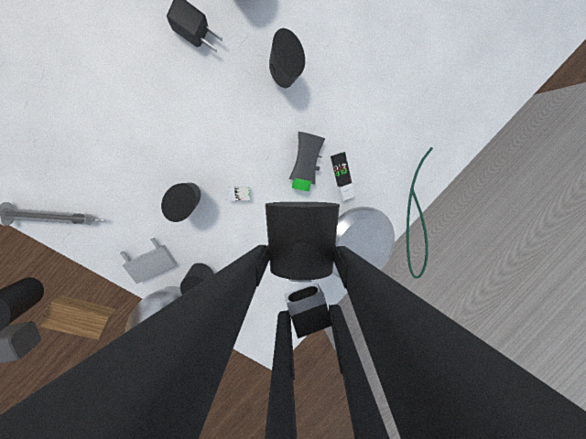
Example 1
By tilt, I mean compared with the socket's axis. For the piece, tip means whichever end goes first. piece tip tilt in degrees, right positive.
-16
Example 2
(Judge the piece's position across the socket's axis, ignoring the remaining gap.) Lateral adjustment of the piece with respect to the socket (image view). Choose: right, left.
Left
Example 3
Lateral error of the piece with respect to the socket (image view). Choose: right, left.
Right
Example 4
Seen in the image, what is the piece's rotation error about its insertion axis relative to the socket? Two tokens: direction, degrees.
clockwise 13
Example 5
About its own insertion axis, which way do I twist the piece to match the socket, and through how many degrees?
Counterclockwise, through 13 degrees.
